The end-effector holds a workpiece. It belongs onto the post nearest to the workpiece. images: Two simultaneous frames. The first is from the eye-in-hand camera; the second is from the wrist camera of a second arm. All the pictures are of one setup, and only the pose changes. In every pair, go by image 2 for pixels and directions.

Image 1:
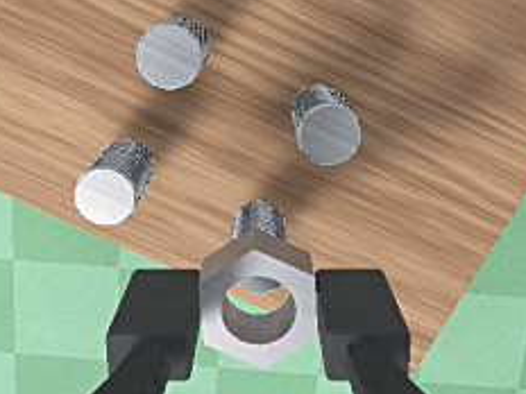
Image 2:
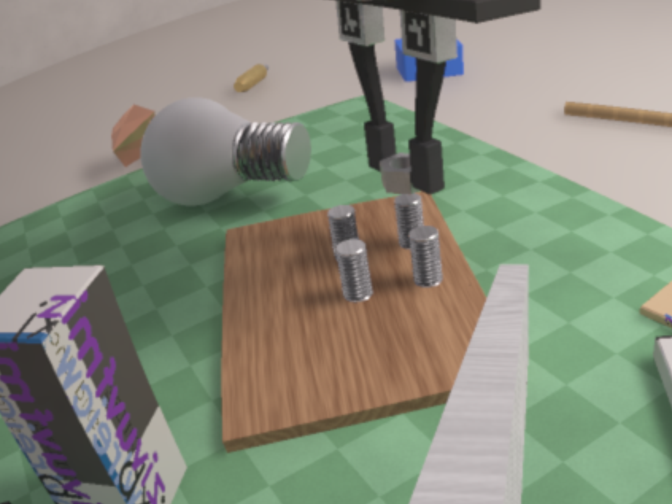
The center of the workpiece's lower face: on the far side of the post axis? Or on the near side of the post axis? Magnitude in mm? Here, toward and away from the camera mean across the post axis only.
0.1 mm to the near side
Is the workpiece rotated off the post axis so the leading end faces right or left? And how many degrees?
0°
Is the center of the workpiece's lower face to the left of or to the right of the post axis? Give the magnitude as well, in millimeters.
0.0 mm
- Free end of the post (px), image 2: (407, 198)
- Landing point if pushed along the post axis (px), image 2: (407, 198)
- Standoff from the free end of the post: 5.6 mm

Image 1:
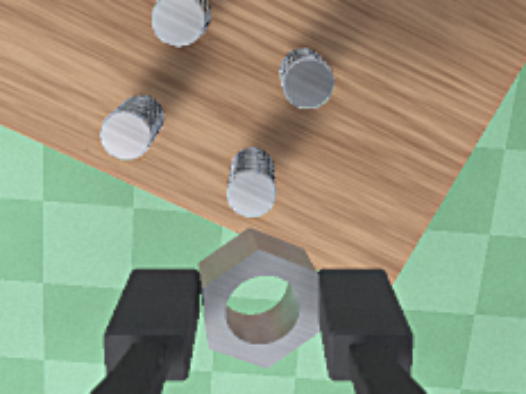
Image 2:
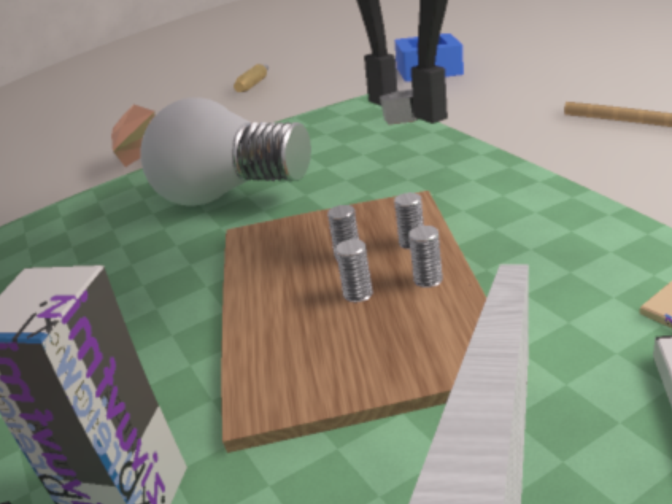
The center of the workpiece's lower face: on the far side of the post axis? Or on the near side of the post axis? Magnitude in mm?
2.8 mm to the far side
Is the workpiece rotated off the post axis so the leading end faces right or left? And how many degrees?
5° right
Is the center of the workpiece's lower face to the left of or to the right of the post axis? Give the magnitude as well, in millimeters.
3.0 mm right
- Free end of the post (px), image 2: (407, 198)
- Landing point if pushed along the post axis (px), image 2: (415, 193)
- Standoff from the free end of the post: 29.3 mm
